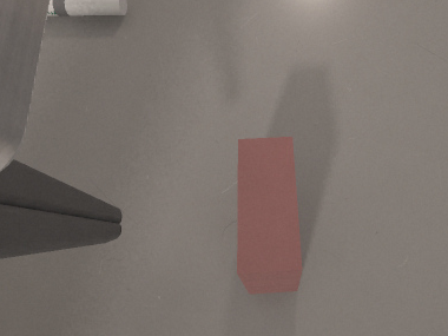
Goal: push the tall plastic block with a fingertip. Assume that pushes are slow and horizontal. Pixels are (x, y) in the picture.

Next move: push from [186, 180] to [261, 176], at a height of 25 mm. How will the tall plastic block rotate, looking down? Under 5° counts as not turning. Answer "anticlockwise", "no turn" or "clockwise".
clockwise
